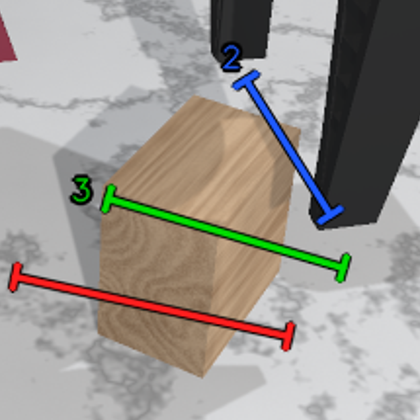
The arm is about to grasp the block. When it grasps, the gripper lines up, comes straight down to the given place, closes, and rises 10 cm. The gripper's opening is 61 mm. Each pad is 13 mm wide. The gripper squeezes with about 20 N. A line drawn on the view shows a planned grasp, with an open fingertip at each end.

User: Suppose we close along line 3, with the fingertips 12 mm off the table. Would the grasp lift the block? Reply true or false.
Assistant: true
